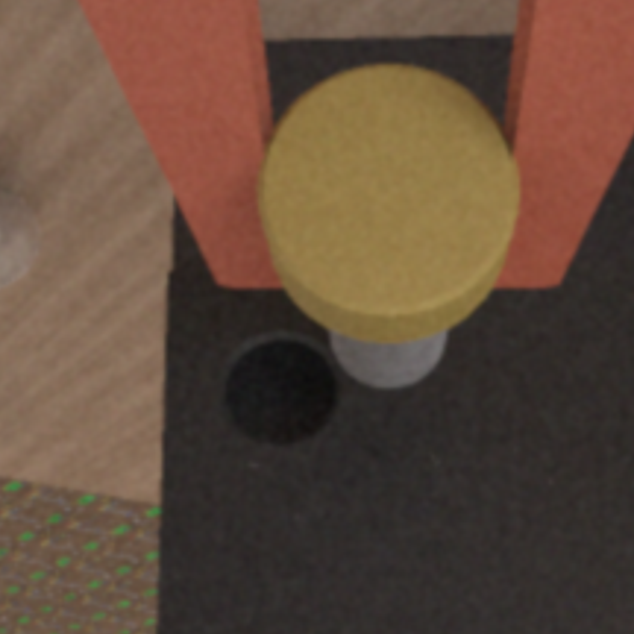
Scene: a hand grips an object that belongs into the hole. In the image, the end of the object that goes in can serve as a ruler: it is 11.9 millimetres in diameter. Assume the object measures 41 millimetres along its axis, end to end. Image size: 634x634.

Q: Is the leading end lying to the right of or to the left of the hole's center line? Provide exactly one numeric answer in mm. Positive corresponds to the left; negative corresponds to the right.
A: -12
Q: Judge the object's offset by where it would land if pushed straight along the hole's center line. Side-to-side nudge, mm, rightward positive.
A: -12 mm
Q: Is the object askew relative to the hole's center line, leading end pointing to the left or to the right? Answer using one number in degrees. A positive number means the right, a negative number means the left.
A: 1.0
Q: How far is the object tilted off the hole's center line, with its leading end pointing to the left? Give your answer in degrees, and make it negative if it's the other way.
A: -1.0
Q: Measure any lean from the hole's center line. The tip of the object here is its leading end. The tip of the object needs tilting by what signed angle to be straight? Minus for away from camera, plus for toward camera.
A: +10.2°
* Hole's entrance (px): (280, 387)
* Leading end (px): (388, 331)
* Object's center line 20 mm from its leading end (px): (388, 273)
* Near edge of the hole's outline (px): (284, 439)
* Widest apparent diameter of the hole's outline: 111 px
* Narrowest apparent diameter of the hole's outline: 102 px
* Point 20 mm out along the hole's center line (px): (265, 308)
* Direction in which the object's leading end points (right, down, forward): [0.00, 0.15, 0.99]
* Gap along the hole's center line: 14 mm
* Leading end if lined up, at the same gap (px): (270, 334)
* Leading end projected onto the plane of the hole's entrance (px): (388, 384)
